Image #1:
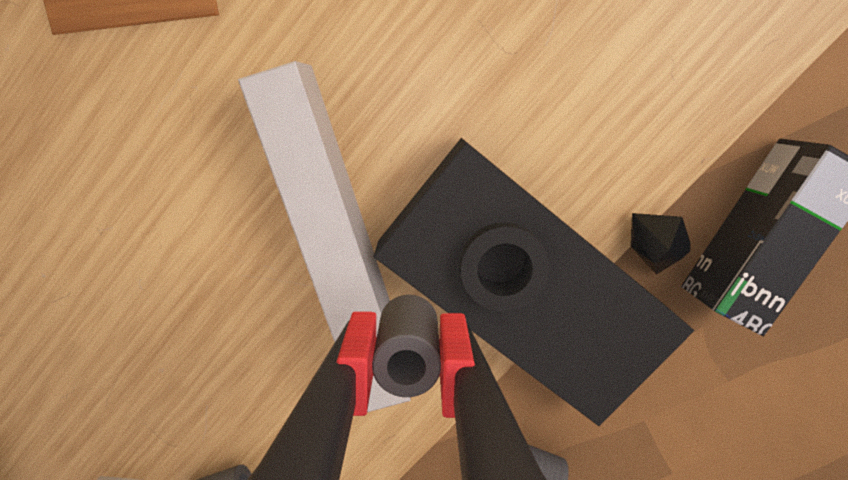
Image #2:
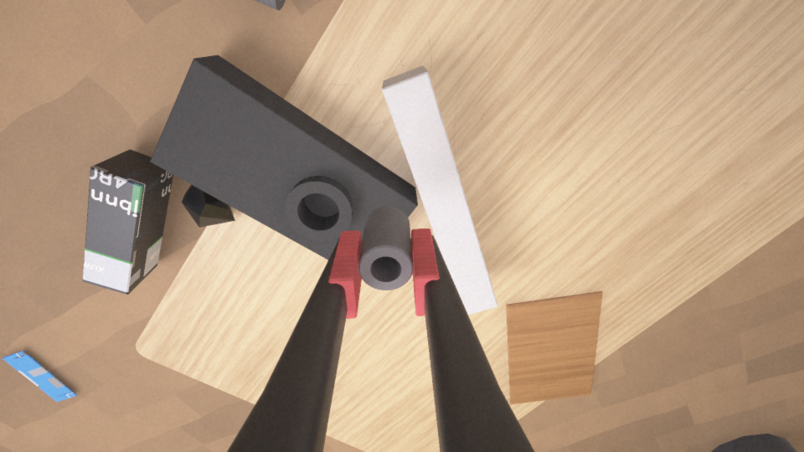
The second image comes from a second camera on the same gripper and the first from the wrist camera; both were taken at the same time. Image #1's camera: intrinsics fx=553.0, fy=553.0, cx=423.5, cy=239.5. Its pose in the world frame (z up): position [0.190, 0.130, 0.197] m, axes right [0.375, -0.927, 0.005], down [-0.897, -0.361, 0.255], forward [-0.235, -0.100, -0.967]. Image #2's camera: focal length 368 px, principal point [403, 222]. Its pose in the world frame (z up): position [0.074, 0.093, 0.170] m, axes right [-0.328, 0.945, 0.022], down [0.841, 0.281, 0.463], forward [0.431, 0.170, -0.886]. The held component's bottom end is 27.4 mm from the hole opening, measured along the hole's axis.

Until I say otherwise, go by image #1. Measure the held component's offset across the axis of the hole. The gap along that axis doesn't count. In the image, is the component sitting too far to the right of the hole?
No
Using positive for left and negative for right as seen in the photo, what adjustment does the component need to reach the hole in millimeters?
-30.9 mm
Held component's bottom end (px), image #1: [408, 321]
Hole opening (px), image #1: [505, 270]
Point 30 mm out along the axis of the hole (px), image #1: [521, 304]
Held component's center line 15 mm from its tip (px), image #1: [407, 345]
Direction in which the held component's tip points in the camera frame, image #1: [-0.01, -0.26, 0.97]
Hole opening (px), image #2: [318, 212]
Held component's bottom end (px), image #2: [387, 226]
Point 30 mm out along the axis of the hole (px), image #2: [303, 249]
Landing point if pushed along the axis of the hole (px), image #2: [388, 195]
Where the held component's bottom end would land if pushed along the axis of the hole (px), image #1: [410, 287]
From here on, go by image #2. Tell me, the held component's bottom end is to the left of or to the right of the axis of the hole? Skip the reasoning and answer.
Right
